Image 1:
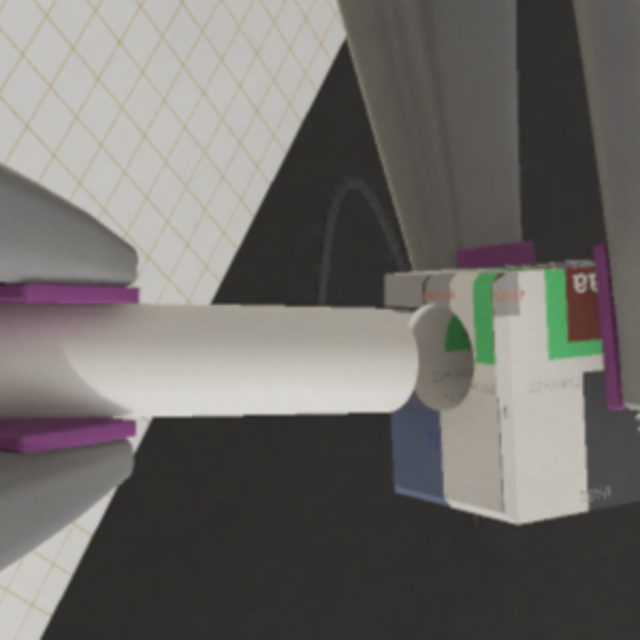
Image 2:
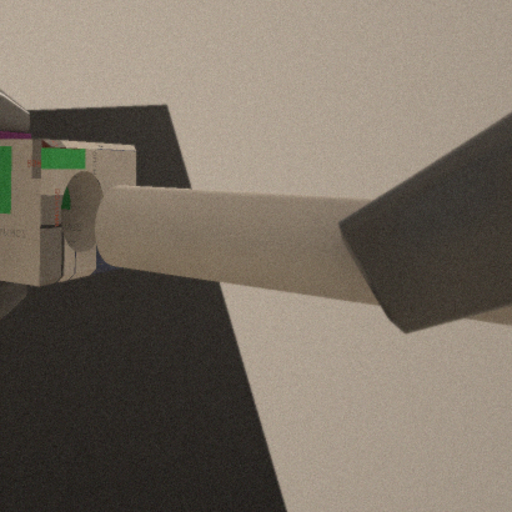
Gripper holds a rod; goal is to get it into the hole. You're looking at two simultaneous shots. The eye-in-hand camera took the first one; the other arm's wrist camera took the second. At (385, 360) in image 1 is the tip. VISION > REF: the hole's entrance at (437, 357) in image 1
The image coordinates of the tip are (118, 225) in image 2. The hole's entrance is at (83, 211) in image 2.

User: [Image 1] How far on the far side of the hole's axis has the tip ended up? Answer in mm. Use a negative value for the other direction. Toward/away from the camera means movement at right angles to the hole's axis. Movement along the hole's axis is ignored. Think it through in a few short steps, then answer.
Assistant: Image 1: tip at (385, 360), hole at (437, 357)
Image 2: tip at (118, 225), hole at (83, 211)
Let g be the gap along the axis, d the offset away from image 1's camera, and s the offset downward in image 1
s ≈ -0.5 mm
In image 1 it looks 8.4 mm out along the axis: 0.77 g + 0.64 d = 8.4
In image 2 it looks 2.5 mm across the axis (down is positive): 0.98 d - 0.2 s = 2.5
Solving: g = 8.9 mm, d = 2.4 mm
So: 2.4
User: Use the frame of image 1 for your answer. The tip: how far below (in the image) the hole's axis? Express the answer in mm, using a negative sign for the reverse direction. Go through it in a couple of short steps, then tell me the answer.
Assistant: Tip at (385, 360), hole at (437, 357)
Gap along the axis ≈ 8.9 mm
Pushed straight in, it lands at (427, 355)
Its miss has a component of 3.0 px toward the top of the picture
Scale that way ≈ 5.95 px/mm
Offset = 3.0 / 5.95 = 0.5 mm
So: -0.5
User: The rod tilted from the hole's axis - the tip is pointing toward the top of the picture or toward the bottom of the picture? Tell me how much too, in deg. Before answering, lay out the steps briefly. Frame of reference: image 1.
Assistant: Tip at (385, 360)
50 mm back along its center line: (110, 359)
If it were straight, that would be at (112, 389)
The difference has a component of 29.6 px toward the top of the picture
At about 6.74 px/mm, that's 29.6 / 6.74 = 4.4 mm
Its tail end leans asin(4.4 / 50) = 5° that way, so its tip points toward the bottom of the picture
So: Down, 5 degrees
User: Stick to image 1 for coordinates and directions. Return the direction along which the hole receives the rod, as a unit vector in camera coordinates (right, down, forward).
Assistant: [0.91, -0.06, 0.42]
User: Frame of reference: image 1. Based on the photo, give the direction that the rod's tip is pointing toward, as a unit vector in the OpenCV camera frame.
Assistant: [0.91, 0.03, 0.41]
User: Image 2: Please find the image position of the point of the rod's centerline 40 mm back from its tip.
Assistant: (315, 245)
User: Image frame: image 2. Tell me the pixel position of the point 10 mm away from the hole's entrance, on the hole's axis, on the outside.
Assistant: (124, 214)
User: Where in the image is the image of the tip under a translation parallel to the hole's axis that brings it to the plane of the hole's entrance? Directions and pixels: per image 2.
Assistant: (83, 222)
